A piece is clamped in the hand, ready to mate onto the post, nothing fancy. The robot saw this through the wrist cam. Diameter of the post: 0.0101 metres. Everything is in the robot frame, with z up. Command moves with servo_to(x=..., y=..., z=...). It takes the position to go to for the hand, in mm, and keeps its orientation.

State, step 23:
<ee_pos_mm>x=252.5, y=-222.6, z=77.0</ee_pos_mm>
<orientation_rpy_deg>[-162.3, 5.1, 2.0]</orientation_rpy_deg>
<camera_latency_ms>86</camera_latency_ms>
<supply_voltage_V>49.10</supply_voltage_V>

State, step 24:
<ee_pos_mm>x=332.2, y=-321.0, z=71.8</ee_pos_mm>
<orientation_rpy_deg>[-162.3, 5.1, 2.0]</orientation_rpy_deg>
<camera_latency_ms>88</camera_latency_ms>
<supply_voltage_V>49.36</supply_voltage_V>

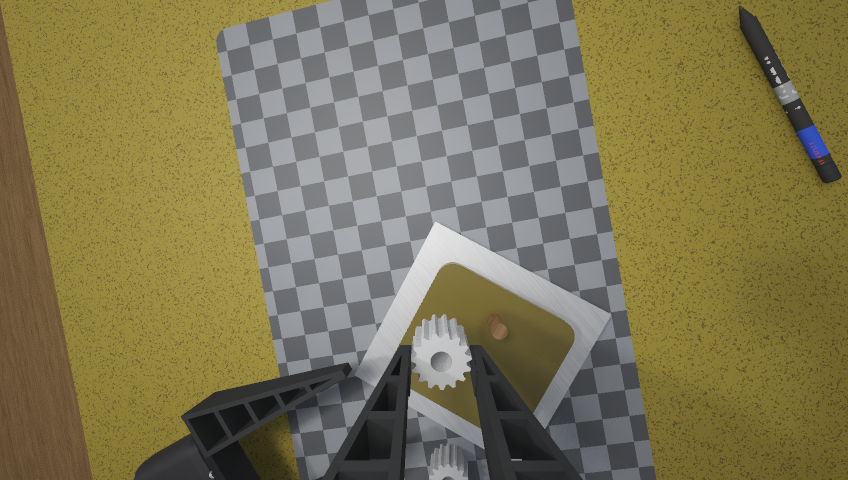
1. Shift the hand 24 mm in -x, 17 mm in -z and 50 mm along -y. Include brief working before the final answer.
Now at x=332.2, y=-321.0, z=71.8
Move by x=-24.0, y=-50.0, z=-17.0
x: 332.2 - 24.0 = 308.2
y: -321.0 - 50.0 = -371.0
z: 71.8 - 17.0 = 54.8
Final answer: servo_to(x=308.2, y=-371.0, z=54.8)
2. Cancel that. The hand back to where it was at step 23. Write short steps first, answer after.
Now at x=332.2, y=-321.0, z=71.8
Move by x=-79.7, y=98.4, z=5.2
x: 332.2 - 79.7 = 252.5
y: -321.0 + 98.4 = -222.6
z: 71.8 + 5.2 = 77.0
Final answer: servo_to(x=252.5, y=-222.6, z=77.0)
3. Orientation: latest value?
[-162.3, 5.1, 2.0]
